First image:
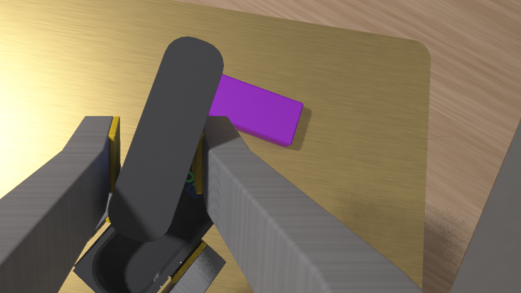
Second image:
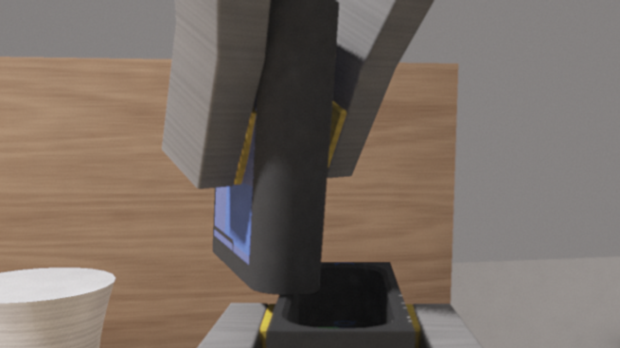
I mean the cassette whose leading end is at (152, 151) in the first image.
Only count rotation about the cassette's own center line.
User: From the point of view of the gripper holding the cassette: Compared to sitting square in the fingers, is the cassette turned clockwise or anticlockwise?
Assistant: clockwise

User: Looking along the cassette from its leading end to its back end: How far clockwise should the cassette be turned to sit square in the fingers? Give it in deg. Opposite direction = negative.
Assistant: 20

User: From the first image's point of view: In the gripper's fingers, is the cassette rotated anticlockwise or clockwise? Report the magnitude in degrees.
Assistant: 20° clockwise
